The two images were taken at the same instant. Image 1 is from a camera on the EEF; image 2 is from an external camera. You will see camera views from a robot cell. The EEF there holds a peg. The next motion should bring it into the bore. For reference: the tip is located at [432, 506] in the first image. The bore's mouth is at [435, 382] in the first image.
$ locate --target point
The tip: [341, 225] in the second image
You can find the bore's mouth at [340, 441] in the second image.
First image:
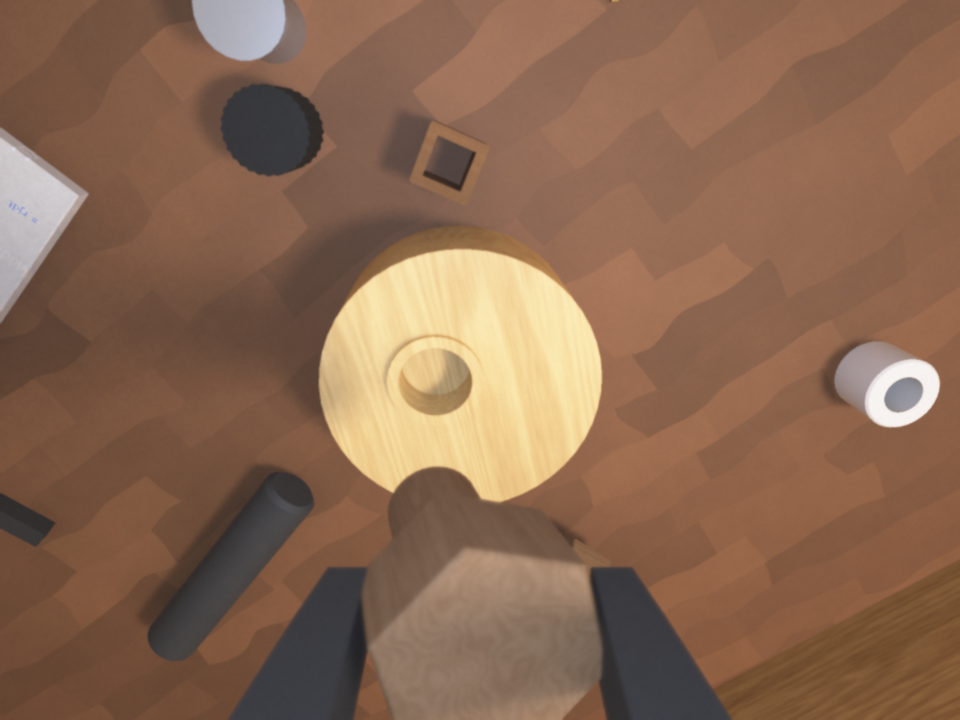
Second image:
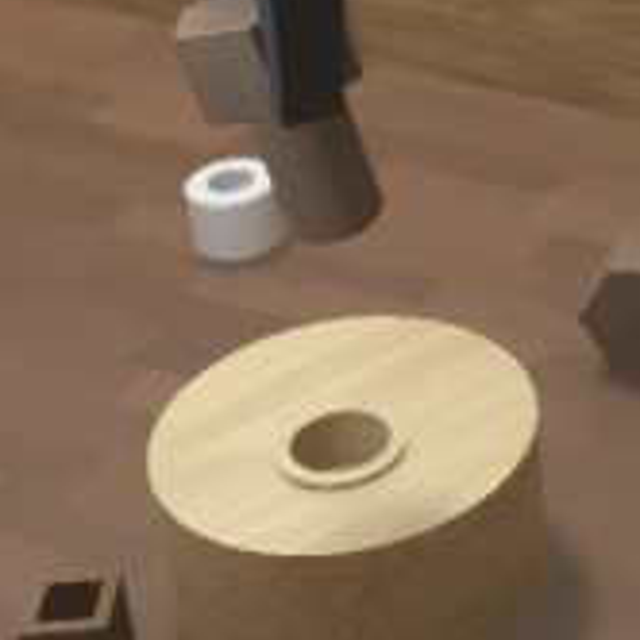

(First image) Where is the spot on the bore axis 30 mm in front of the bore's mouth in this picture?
[433, 430]

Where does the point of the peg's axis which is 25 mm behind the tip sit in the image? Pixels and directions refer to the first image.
[456, 563]

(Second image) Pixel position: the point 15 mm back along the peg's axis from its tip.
[317, 162]

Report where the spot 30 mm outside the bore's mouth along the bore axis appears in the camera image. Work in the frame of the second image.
[324, 327]

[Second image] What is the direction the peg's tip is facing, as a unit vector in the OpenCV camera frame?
[0.27, 0.90, 0.33]

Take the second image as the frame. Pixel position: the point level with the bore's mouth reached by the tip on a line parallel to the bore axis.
[368, 432]

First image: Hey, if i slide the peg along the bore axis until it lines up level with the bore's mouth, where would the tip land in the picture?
[435, 401]

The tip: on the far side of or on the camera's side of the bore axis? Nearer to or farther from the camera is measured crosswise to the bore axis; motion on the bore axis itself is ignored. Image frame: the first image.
far side

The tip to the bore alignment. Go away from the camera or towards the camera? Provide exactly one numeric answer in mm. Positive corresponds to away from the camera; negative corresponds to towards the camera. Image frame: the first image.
-6.4

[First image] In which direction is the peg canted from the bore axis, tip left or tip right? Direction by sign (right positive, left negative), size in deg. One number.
-11

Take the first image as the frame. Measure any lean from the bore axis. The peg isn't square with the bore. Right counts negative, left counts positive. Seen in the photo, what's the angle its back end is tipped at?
-11°

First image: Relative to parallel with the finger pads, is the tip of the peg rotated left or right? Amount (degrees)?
14° left

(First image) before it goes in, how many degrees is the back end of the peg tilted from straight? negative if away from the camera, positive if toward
+10°

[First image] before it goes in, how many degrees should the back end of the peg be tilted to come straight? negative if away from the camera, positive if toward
-10°
